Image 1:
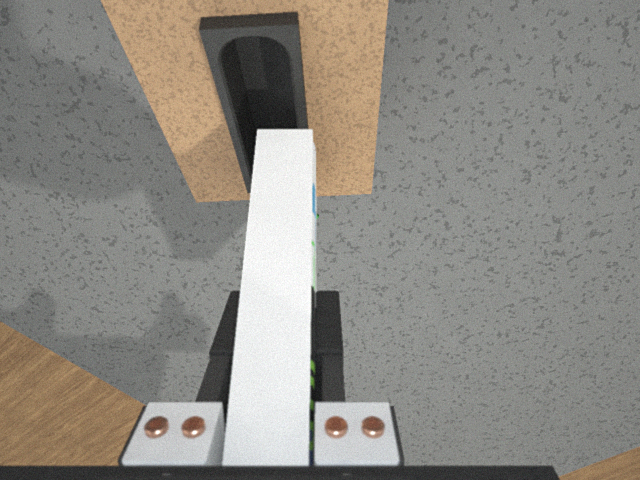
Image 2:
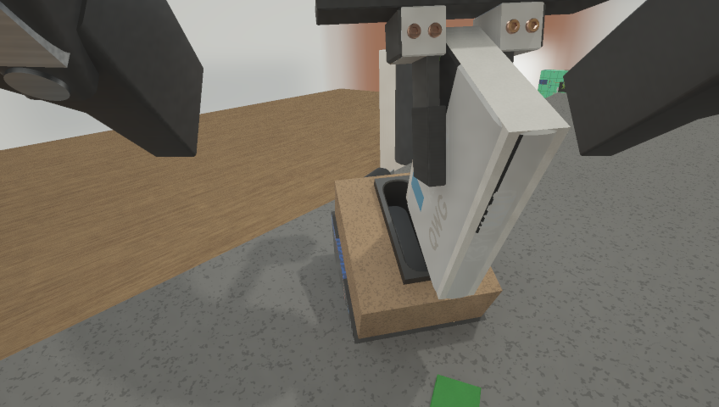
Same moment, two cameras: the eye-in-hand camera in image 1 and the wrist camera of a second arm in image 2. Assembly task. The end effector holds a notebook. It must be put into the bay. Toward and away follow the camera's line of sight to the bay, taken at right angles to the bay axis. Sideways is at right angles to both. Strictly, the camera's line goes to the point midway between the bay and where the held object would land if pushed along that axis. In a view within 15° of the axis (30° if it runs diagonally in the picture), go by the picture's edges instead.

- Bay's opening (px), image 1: x=267, y=126
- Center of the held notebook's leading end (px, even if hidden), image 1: x=290, y=195
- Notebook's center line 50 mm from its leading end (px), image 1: x=285, y=308
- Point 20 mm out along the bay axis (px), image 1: x=265, y=167
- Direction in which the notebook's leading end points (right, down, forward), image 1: [0.00, -0.84, 0.54]
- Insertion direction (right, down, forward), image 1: [-0.03, -0.86, 0.52]
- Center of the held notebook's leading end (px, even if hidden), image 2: x=436, y=241
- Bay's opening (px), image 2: x=410, y=220
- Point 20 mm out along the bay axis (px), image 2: x=415, y=200
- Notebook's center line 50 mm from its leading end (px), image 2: x=455, y=180
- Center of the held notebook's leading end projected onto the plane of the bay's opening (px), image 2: x=431, y=253
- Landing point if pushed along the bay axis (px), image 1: x=290, y=170
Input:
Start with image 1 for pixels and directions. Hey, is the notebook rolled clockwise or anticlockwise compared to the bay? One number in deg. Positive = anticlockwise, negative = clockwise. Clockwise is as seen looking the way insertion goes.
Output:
-2.6
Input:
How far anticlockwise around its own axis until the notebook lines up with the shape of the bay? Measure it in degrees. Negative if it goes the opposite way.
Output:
2.6
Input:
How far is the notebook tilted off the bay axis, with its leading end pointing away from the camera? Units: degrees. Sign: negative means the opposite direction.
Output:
1.5
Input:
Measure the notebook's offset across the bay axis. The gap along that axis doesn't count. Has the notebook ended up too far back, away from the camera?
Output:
Yes
